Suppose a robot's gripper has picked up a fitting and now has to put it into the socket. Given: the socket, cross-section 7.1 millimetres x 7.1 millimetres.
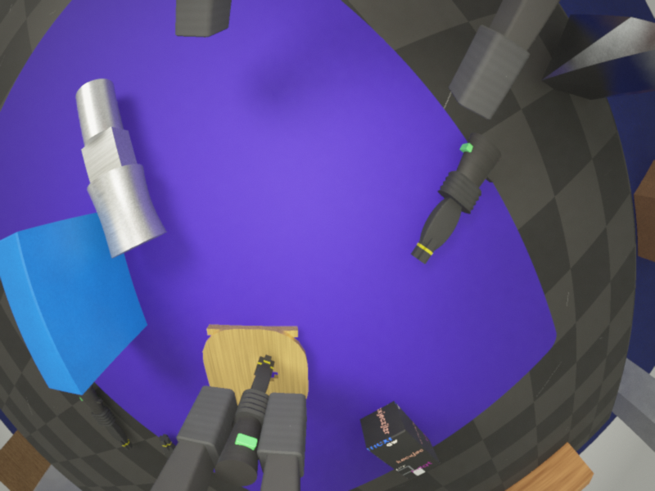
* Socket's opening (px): [269, 375]
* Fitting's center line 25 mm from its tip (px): [254, 404]
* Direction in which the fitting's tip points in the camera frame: [0.00, -0.23, 0.97]
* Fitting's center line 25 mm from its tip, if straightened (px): [258, 405]
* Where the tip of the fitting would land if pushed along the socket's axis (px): [266, 359]
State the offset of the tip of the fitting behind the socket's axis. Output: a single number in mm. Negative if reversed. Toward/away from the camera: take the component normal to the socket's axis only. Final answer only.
-8.1
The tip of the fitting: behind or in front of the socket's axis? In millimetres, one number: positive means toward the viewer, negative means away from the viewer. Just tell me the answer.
8.1
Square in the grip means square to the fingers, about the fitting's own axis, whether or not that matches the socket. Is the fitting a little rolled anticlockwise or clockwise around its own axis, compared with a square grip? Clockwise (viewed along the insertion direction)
Clockwise
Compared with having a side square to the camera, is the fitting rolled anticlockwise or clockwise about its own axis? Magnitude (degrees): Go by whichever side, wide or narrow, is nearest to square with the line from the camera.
4° clockwise
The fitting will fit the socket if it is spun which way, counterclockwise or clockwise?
counterclockwise
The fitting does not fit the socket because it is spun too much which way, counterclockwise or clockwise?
clockwise
